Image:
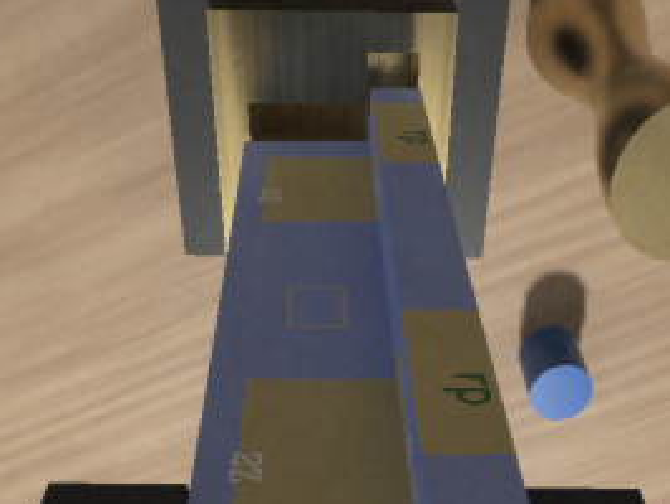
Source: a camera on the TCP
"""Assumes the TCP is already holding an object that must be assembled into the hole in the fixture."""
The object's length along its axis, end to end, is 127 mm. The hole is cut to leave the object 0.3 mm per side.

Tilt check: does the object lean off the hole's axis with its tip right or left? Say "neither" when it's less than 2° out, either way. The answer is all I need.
neither
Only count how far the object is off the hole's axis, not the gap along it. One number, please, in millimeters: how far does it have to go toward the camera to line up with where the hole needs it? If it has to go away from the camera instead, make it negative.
+2 mm
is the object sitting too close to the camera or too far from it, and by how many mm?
too far from the camera, 2 mm
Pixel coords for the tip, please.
x=331, y=177
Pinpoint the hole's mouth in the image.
x=332, y=143
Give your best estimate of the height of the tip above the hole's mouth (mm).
11
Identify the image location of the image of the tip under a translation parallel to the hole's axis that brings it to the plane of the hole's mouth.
x=331, y=156
